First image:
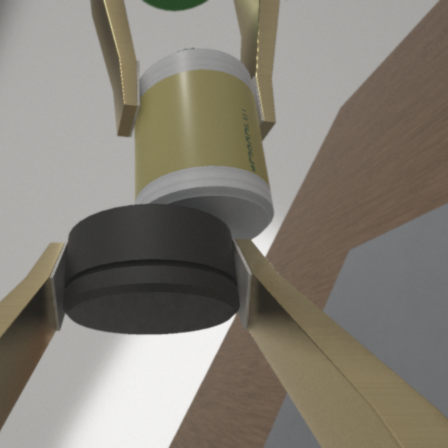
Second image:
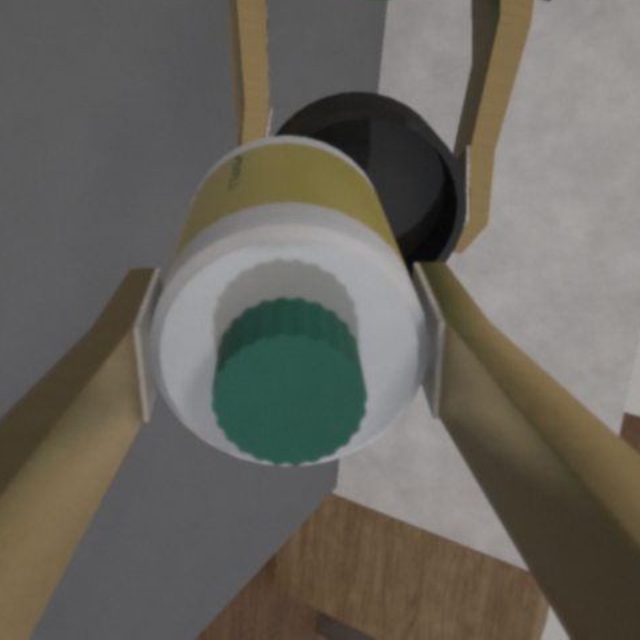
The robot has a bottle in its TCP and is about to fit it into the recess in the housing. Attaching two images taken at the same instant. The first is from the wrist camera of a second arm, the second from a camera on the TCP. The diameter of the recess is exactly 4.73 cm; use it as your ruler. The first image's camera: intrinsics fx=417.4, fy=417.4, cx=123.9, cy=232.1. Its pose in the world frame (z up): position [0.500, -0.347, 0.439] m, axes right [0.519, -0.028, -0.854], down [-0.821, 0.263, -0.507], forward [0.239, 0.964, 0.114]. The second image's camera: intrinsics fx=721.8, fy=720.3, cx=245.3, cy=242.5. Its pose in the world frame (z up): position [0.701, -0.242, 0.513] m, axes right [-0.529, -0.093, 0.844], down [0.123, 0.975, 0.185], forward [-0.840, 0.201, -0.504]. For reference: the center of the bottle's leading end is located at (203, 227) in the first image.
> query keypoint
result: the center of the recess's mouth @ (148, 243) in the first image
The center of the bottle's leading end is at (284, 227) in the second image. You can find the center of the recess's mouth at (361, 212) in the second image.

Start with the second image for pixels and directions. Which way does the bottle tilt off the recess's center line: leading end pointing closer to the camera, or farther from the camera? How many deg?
0.0 deg
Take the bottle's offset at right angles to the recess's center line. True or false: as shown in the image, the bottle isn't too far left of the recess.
False
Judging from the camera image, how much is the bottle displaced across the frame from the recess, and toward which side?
19.0 mm toward the left
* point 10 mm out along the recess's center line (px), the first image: (148, 216)
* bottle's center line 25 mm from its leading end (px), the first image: (198, 166)
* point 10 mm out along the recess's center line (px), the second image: (365, 226)
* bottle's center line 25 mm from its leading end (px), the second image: (285, 269)
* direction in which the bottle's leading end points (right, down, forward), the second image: [0.04, -0.38, 0.92]
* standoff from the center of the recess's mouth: 7.7 mm
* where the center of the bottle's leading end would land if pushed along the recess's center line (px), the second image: (284, 216)
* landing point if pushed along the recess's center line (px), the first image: (205, 248)
